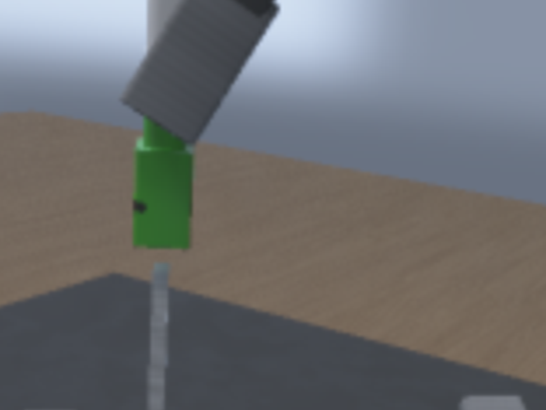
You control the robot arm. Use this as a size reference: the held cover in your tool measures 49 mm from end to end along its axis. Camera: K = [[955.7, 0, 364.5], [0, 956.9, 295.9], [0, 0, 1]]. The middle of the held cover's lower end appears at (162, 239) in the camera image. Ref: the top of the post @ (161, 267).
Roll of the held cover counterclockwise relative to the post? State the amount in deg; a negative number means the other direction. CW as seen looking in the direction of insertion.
0

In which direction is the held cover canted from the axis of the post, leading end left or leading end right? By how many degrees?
0 degrees

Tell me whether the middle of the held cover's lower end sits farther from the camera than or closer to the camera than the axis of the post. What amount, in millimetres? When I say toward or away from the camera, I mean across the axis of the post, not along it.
0.0 mm
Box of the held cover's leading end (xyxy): [132, 228, 190, 250]
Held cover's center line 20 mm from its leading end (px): (166, 123)
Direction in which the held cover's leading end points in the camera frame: [-0.10, 0.95, 0.29]
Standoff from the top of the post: 5.0 mm
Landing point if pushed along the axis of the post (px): (161, 267)
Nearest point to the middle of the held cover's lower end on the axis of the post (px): (162, 239)
